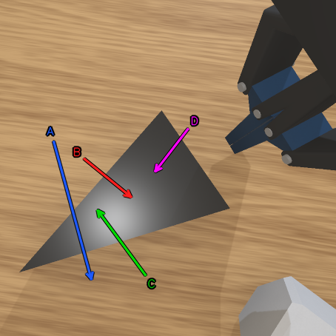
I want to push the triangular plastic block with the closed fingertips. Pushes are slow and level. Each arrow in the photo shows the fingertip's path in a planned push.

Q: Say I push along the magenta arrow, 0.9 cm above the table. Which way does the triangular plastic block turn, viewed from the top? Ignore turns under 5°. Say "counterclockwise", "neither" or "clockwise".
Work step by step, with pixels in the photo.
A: The push goes from (187, 129) to (155, 171).
In the photo, it goes mostly down.
The center of mass is at (136, 197).
The push's line passes through the center of mass.
Pushing down, through the center of mass, slides it with almost no turn.
Answer: neither
